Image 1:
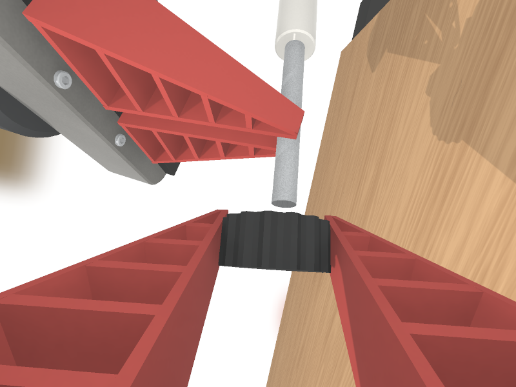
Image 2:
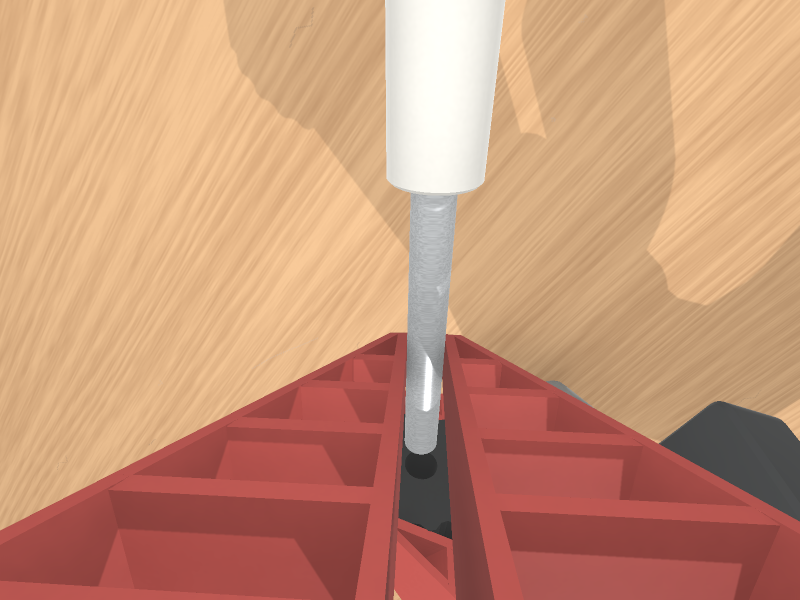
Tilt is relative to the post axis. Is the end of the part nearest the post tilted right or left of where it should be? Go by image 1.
left

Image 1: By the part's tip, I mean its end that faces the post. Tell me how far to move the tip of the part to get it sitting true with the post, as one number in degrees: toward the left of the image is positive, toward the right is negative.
-1.8°

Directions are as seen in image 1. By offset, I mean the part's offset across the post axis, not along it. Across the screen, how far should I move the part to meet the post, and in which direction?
2.0 mm to the right

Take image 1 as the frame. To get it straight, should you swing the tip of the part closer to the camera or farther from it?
farther
